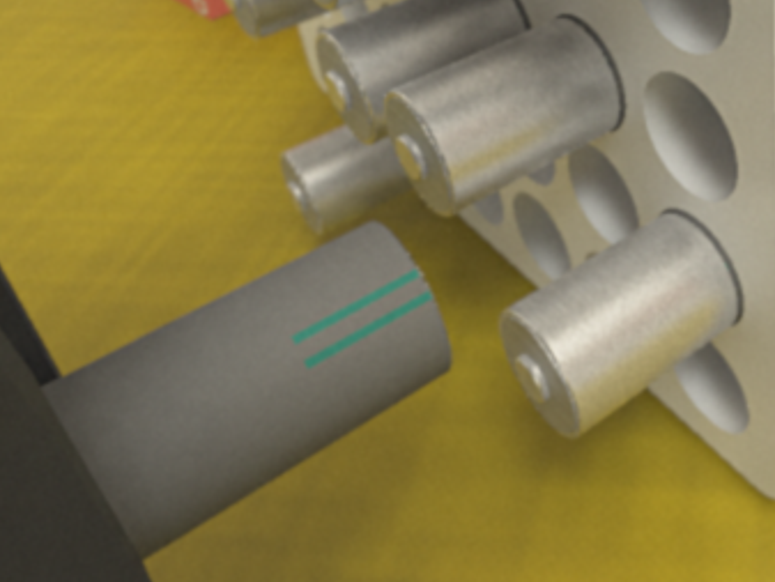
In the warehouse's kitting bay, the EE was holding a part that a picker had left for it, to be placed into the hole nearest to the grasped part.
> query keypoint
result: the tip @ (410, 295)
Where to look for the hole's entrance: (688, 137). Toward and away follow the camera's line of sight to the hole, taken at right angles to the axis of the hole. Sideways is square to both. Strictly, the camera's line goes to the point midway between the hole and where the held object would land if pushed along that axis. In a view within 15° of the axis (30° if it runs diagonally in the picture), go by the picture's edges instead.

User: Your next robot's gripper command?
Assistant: It's lined up and straight, so guide it straight in.

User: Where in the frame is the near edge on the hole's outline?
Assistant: (722, 118)

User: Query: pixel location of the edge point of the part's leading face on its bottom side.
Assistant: (449, 370)

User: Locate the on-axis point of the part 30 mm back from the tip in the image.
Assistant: (115, 460)

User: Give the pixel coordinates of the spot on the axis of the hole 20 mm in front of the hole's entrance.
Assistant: (563, 207)

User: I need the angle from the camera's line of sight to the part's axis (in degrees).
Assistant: 77°

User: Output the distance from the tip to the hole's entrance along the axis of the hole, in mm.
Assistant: 40.3 mm

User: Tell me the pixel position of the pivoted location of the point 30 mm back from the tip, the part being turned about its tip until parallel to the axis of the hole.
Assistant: (115, 462)

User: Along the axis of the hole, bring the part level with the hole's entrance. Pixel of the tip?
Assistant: (688, 138)
